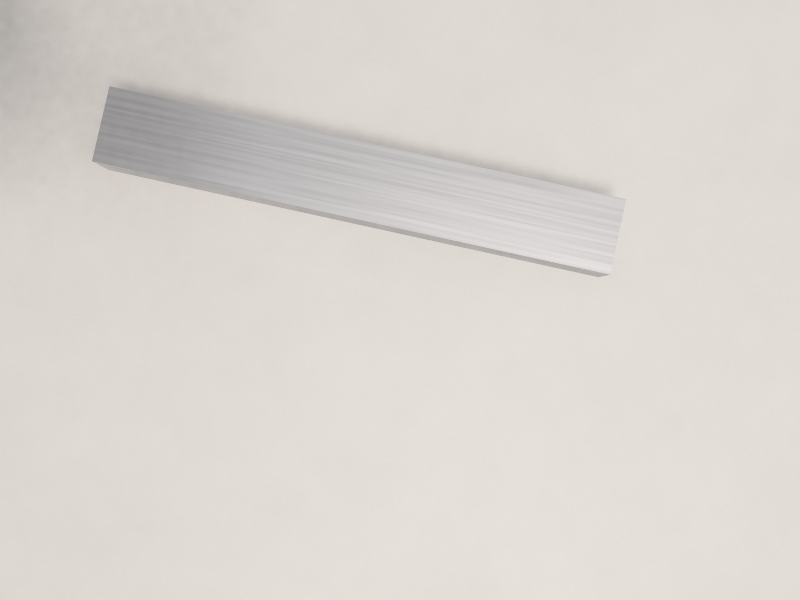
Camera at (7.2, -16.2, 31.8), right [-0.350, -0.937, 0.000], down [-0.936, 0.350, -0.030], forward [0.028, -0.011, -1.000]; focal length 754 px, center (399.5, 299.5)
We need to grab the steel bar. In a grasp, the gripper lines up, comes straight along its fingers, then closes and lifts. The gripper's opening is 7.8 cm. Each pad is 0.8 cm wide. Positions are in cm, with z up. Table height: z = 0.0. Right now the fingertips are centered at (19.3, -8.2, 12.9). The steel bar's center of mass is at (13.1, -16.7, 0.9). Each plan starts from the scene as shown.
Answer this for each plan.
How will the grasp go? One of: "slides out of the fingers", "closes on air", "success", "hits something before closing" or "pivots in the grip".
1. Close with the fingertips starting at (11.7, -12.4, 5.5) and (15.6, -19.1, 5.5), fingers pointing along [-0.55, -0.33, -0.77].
closes on air
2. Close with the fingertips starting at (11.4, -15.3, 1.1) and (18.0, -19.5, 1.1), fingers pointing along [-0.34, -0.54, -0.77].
success
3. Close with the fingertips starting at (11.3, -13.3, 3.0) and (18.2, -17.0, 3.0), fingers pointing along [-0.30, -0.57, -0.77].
closes on air
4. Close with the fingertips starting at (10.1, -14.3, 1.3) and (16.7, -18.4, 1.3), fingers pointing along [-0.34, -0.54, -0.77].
success
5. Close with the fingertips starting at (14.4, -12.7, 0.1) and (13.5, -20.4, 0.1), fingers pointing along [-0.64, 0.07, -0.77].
hits something before closing
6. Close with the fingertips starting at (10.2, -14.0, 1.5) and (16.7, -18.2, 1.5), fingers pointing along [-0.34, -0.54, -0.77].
success
